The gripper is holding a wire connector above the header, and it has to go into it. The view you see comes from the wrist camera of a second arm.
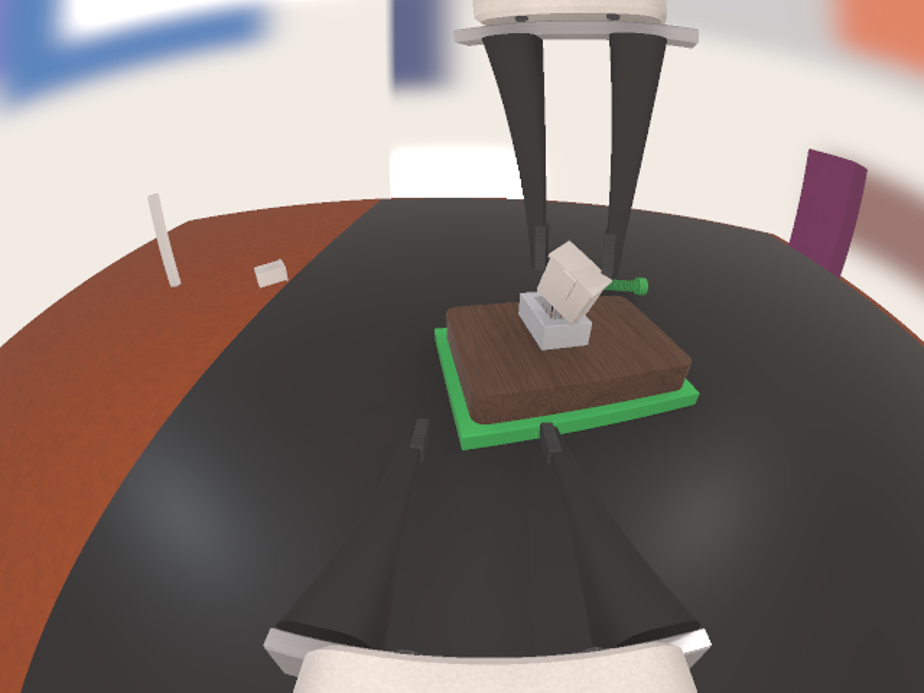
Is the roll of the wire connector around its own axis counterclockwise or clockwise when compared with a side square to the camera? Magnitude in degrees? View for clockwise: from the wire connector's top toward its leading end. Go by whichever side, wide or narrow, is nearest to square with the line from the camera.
Clockwise, 18.3 degrees
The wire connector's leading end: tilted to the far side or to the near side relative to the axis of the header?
Far side
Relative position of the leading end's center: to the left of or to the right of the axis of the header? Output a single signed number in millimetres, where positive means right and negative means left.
3.8
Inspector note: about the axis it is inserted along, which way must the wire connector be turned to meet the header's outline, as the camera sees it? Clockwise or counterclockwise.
clockwise
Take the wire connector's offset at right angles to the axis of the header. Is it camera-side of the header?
Yes.
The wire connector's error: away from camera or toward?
Toward the camera.
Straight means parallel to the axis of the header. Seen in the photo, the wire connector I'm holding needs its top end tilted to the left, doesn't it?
Yes
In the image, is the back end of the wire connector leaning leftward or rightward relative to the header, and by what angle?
Rightward, 12.6°
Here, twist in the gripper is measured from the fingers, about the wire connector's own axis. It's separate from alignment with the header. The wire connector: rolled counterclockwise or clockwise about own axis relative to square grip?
Clockwise
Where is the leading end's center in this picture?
[562, 300]
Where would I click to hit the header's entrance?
[554, 306]
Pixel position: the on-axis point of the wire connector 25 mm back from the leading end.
[577, 272]
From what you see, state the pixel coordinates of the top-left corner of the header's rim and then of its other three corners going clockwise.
[533, 296], [557, 295], [577, 317], [551, 319]
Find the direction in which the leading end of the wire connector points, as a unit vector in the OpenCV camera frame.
[-0.07, 0.42, 0.91]
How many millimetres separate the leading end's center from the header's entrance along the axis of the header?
8.5 mm
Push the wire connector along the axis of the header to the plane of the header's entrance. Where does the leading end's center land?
[560, 314]
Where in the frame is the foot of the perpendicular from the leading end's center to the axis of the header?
[556, 292]
